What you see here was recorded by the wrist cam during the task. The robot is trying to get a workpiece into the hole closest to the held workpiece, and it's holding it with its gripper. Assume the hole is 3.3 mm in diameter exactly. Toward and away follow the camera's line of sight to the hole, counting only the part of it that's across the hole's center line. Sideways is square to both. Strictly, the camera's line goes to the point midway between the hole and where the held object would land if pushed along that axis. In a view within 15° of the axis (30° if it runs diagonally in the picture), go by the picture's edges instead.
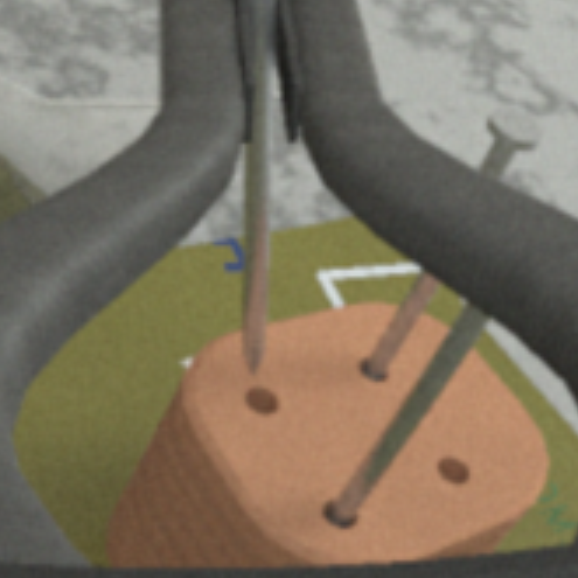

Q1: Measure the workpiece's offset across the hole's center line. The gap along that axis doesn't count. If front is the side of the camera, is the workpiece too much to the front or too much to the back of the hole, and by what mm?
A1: Too much to the back, 2.4 mm.
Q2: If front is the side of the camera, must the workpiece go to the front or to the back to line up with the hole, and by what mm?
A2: To the front, 2.4 mm.
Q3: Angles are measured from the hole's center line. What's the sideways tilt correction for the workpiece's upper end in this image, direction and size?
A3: Right, 17°
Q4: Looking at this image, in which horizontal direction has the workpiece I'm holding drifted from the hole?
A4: To the left.
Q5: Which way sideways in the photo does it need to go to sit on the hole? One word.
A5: right
